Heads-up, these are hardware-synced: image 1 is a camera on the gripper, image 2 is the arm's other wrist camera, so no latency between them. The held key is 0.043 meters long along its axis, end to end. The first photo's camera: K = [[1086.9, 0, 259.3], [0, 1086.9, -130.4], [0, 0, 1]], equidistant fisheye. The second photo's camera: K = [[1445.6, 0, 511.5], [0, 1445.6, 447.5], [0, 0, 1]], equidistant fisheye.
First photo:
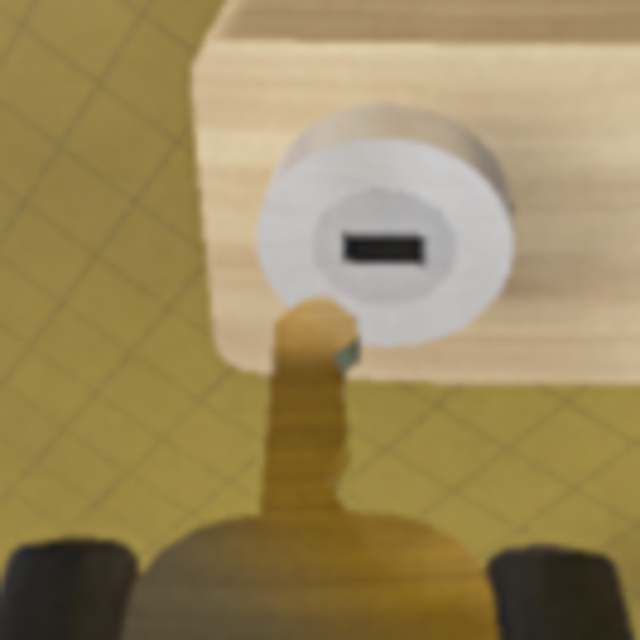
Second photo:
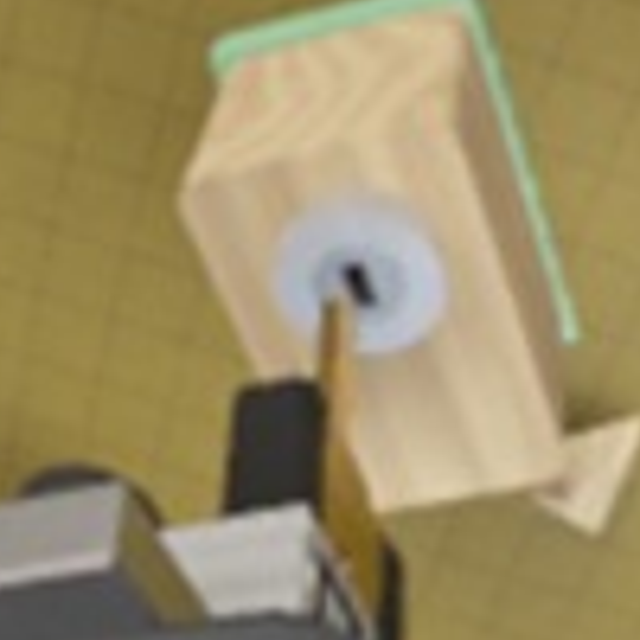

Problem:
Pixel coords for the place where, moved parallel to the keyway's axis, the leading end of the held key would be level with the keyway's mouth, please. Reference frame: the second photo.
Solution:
[350, 257]

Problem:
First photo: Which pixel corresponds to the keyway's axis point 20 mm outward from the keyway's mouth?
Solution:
[359, 409]

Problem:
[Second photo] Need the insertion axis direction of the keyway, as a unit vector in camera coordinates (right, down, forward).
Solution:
[0.02, -0.67, 0.74]

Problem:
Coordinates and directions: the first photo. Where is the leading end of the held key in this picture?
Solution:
[318, 310]

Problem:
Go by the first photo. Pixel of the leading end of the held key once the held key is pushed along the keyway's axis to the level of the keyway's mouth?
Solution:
[332, 244]

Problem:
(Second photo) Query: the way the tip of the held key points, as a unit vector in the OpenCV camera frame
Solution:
[-0.04, -0.75, 0.67]

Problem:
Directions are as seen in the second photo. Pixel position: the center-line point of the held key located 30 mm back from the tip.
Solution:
[330, 494]

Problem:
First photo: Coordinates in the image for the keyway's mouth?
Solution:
[383, 248]

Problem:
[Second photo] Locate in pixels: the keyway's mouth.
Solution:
[359, 285]

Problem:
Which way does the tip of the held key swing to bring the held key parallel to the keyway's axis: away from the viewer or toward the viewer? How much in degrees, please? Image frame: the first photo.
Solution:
Toward, 3.1°

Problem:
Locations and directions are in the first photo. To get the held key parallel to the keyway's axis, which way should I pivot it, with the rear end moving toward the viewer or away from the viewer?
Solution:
Away

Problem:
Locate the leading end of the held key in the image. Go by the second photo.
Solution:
[341, 301]

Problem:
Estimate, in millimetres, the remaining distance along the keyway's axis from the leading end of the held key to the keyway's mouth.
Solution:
9.1 mm

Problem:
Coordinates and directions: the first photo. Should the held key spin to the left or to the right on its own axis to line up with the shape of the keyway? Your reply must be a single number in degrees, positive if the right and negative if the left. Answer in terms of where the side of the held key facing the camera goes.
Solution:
1.4

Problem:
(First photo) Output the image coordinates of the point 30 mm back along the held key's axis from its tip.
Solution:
[310, 611]

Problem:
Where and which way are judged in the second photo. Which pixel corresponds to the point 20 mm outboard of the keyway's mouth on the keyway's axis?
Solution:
[341, 386]

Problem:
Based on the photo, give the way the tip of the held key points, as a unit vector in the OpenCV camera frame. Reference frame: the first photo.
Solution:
[0.06, -0.23, 0.97]

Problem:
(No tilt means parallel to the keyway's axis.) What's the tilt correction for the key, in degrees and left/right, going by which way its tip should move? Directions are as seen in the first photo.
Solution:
6.6° right

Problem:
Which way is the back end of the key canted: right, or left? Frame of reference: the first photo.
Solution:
It's canted right.
